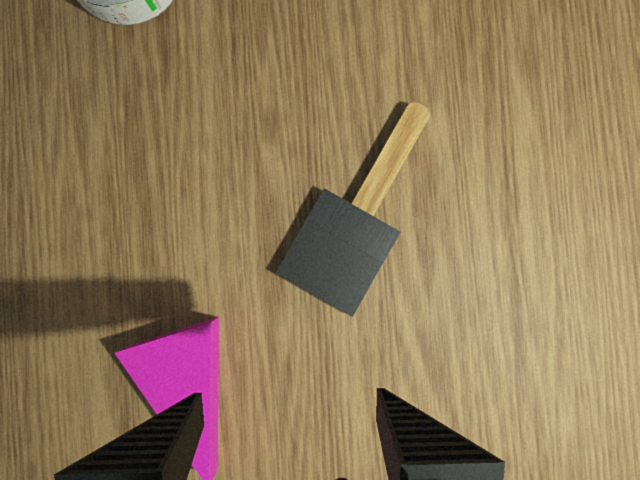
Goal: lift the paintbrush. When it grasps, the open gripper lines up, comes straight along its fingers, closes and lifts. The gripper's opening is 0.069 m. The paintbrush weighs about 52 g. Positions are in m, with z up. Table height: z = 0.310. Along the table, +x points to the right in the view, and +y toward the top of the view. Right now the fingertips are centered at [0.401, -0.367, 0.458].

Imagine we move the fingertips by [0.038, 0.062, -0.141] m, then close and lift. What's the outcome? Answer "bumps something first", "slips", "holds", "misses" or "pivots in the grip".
bumps something first

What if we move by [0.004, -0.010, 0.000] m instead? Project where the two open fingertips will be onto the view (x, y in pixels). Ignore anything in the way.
[214, 433] and [387, 429]

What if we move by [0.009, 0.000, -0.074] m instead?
[251, 361] and [372, 358]

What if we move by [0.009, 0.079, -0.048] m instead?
[245, 220] and [379, 218]

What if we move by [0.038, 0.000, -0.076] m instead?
[303, 360] and [422, 357]

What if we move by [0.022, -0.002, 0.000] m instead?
[257, 413] and [429, 409]

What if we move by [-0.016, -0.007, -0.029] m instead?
[185, 400] and [333, 396]

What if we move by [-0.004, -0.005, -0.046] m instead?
[218, 385] and [354, 382]

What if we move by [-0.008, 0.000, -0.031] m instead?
[204, 384] and [350, 381]
